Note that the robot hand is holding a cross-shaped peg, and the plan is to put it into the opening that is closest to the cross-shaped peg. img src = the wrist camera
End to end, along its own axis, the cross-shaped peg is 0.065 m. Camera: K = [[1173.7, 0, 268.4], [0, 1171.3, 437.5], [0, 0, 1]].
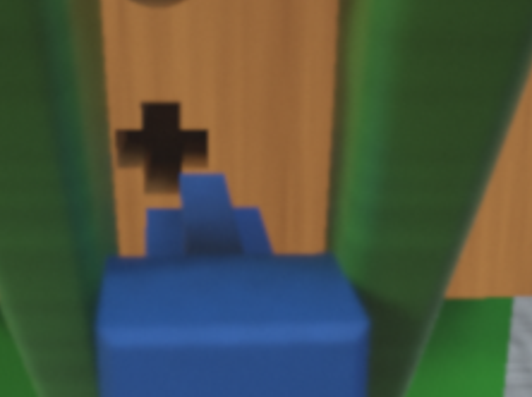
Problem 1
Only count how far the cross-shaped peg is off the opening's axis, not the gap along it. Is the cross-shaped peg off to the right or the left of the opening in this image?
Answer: The right
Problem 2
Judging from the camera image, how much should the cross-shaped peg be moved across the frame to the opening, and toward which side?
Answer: 6.5 mm toward the left
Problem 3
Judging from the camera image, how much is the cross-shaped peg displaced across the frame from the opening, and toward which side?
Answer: 6.5 mm toward the right
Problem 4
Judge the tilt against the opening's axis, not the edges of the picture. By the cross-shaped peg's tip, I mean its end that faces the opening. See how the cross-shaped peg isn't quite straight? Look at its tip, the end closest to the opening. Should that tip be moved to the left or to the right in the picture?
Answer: Right
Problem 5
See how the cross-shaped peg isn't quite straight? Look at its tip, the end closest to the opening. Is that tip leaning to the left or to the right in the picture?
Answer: Left
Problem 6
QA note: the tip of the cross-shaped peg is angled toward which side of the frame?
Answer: Left
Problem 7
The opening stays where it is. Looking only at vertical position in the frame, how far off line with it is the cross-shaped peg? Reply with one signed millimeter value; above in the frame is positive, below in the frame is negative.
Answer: -0.8 mm
